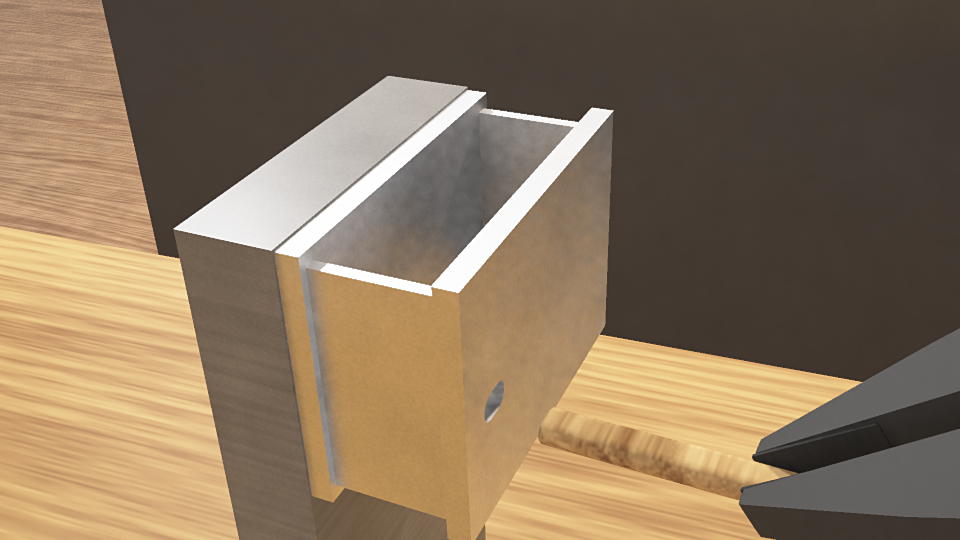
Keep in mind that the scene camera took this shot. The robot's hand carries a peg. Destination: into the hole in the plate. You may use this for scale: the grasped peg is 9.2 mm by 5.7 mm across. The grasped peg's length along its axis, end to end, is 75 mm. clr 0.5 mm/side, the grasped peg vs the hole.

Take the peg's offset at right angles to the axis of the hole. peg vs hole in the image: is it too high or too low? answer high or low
low

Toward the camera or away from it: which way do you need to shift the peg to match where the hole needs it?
Toward

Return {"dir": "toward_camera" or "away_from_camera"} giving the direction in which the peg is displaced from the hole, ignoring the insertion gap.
{"dir": "away_from_camera"}
